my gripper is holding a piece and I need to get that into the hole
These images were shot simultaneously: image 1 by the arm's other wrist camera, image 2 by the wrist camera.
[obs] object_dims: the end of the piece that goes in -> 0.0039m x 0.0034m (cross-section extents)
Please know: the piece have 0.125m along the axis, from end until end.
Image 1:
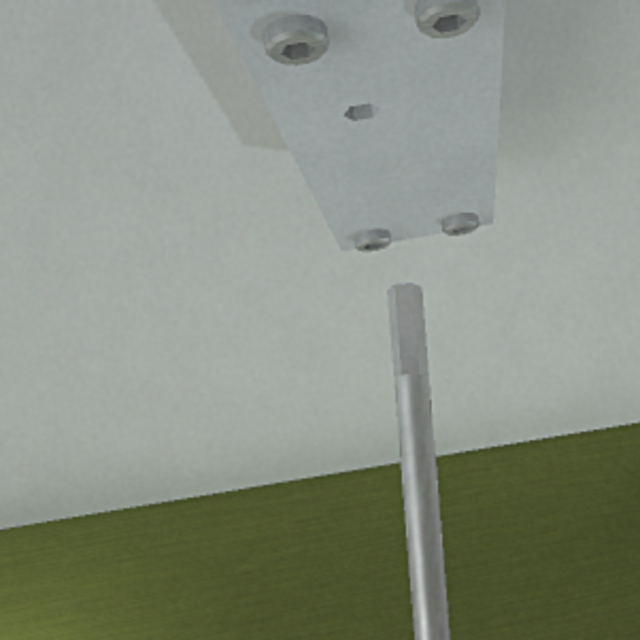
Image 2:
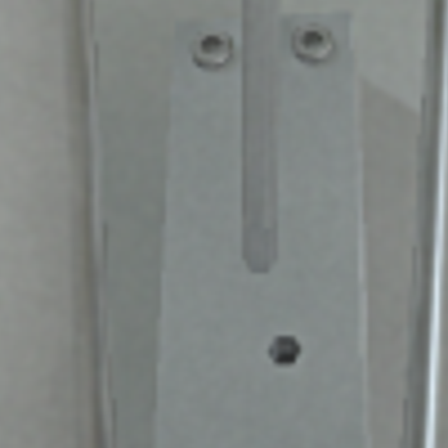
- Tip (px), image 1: (404, 286)
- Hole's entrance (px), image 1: (361, 112)
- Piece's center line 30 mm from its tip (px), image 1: (425, 556)
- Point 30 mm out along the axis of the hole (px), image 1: (411, 381)
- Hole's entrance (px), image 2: (284, 350)
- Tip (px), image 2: (259, 260)
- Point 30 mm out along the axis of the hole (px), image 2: (259, 222)
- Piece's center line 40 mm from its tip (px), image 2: (260, 58)
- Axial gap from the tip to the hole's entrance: 0.019 m
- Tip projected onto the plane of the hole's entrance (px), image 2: (276, 340)
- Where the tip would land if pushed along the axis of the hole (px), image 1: (372, 115)

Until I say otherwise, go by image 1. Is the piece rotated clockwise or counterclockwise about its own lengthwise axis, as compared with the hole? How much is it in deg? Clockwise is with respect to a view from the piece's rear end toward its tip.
Unclear from this view: somewhere between 15 degrees clockwise and 13 degrees counterclockwise. A closer look or another angle would help.

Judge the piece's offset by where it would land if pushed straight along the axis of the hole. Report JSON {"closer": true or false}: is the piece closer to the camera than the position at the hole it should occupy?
{"closer": false}

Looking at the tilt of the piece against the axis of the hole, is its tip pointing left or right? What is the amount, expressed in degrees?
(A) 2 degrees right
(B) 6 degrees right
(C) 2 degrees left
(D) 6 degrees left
B

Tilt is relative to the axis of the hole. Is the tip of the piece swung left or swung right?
It's swung right.

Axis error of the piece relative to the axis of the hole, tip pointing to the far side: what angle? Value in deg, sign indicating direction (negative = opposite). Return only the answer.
-1
